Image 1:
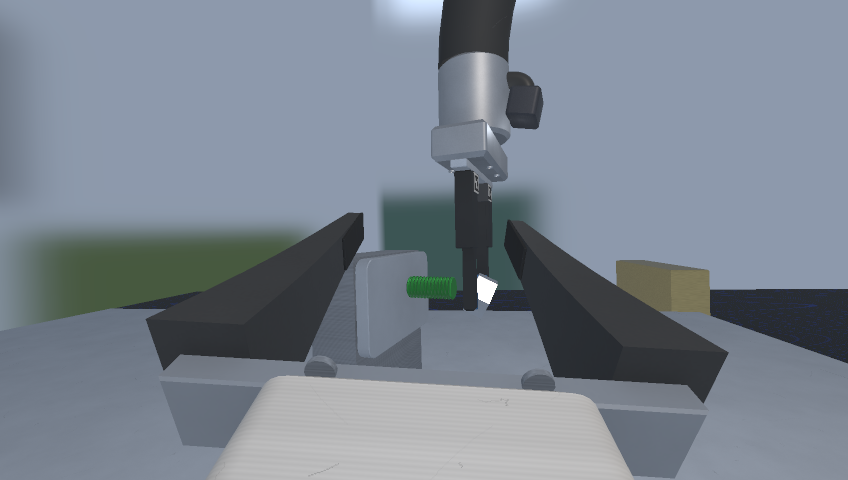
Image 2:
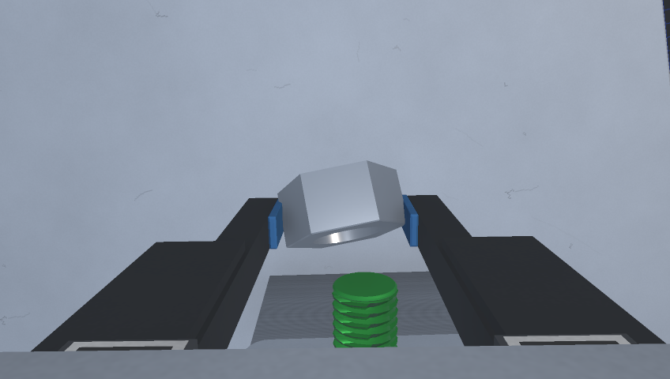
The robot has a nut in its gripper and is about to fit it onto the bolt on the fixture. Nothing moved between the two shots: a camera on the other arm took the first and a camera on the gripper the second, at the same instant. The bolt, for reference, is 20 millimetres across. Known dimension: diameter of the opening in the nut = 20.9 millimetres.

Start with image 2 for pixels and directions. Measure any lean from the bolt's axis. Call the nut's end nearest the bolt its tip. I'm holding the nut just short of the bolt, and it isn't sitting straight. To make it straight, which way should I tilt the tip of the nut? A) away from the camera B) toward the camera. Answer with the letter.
A
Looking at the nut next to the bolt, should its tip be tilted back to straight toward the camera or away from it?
Its tip should be tilted back away from the camera.
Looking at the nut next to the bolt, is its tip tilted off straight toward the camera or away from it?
Its tip is tilted off toward the camera.
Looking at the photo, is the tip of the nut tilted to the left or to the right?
To the right.
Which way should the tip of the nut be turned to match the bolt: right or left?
Left
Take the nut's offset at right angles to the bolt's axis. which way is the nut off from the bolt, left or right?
left
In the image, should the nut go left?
No
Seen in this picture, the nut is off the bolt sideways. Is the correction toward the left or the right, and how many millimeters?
Toward the right, 4.9 mm
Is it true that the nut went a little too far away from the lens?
Yes
